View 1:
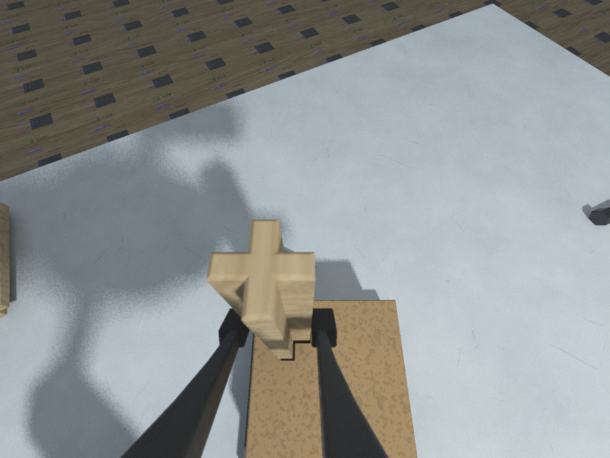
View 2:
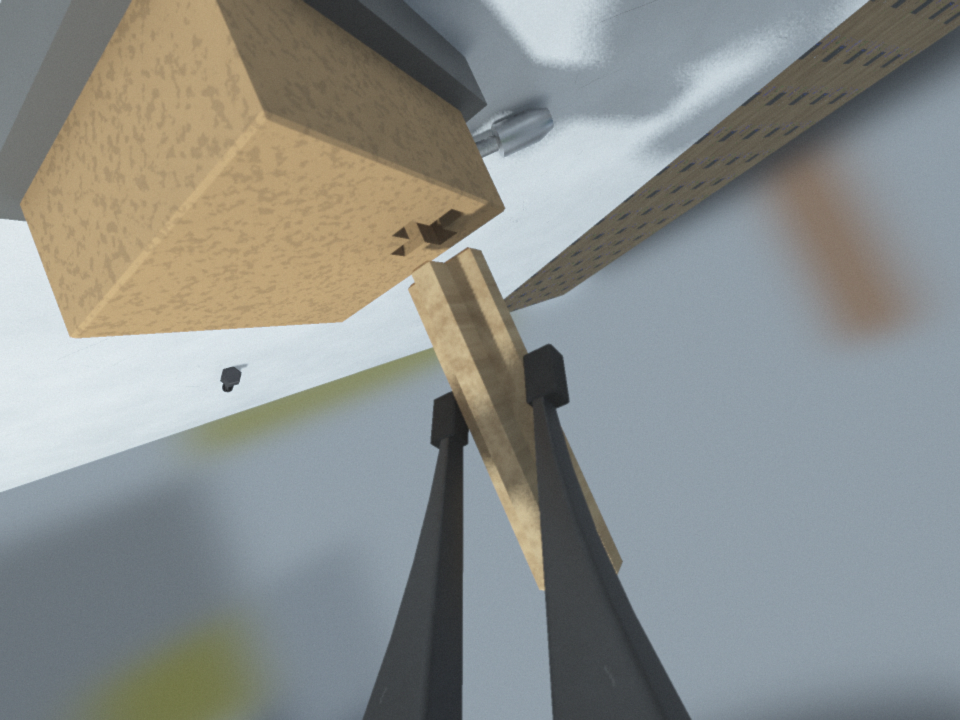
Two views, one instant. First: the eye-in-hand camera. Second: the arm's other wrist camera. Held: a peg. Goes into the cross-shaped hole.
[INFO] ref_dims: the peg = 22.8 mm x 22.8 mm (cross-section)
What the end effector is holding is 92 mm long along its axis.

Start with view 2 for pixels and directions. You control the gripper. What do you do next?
It's lined up and straight, so push it straight in.
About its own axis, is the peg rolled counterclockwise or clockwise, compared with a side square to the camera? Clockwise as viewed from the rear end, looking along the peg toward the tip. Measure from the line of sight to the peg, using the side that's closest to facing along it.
Counterclockwise
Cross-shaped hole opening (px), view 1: [288, 336]
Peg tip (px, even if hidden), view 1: [286, 333]
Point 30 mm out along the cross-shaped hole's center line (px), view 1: [284, 325]
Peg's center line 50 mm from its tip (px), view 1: [277, 310]
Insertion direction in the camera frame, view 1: [0.00, 0.46, 0.89]
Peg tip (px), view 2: [442, 267]
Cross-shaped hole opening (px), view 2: [426, 234]
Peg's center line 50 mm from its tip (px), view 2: [515, 431]
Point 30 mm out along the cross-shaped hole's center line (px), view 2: [470, 330]
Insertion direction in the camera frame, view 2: [-0.41, -0.91, 0.08]
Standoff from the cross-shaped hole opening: 10.6 mm
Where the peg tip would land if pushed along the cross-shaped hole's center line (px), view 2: [427, 233]
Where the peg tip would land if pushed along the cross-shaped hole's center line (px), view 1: [287, 336]
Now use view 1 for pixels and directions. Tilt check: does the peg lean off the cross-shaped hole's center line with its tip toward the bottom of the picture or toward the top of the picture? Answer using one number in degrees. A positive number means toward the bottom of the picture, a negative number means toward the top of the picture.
0
